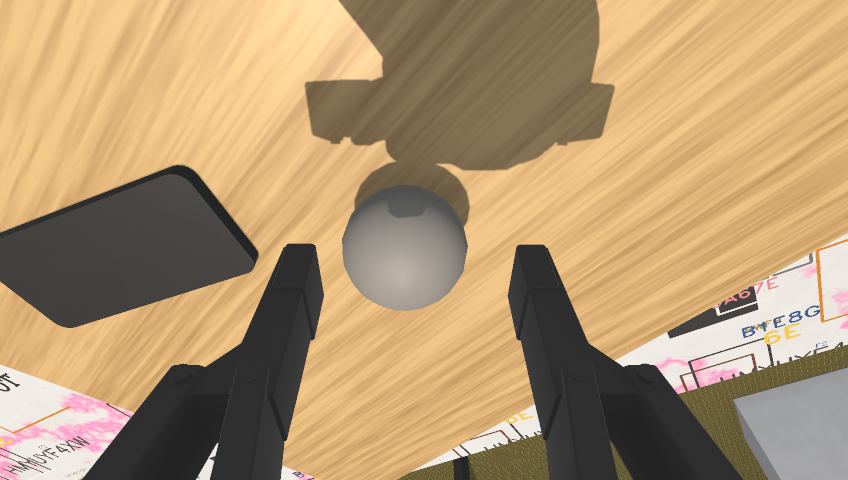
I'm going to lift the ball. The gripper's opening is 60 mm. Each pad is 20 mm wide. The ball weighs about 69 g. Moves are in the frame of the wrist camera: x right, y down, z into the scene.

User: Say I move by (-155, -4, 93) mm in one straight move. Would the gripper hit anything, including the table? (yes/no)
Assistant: no

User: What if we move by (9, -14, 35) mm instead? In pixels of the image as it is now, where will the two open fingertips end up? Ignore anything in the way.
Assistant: (363, 229) and (517, 229)

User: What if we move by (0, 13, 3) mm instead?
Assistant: (322, 310) and (509, 310)
